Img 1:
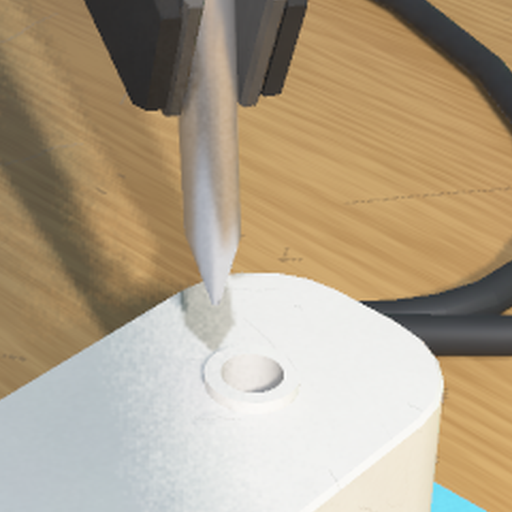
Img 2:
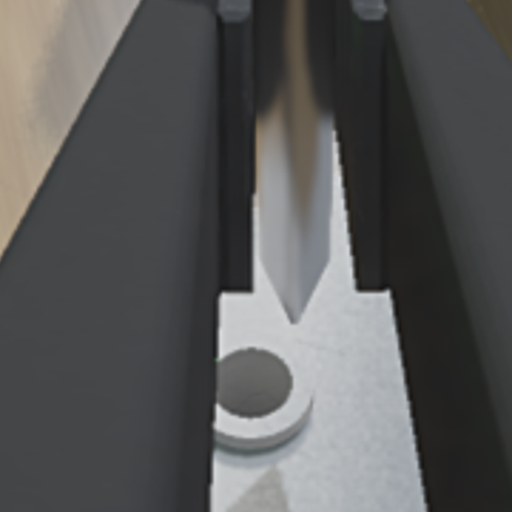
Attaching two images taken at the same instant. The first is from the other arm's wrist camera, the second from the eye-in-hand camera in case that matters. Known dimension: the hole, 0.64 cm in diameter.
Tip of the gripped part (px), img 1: [215, 303]
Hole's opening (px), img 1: [252, 373]
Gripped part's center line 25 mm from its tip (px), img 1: [205, 55]
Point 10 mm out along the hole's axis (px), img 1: [251, 290]
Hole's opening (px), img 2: [251, 382]
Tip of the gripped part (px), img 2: [294, 320]
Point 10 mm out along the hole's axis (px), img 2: [248, 299]
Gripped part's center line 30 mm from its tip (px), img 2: [294, 24]
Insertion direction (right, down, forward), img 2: [0.02, 0.80, 0.60]
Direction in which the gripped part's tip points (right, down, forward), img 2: [0.01, 0.80, 0.60]
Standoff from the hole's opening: 8.6 mm
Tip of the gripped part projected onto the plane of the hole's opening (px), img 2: [295, 391]
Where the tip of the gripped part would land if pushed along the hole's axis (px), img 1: [218, 374]

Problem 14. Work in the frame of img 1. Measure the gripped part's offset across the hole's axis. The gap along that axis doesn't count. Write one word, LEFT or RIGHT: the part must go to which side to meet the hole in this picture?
RIGHT

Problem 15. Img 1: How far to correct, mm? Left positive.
-3.4 mm

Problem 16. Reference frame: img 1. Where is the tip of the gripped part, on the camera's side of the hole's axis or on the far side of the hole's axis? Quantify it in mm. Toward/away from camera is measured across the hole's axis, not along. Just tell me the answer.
Camera's side, 0.4 mm
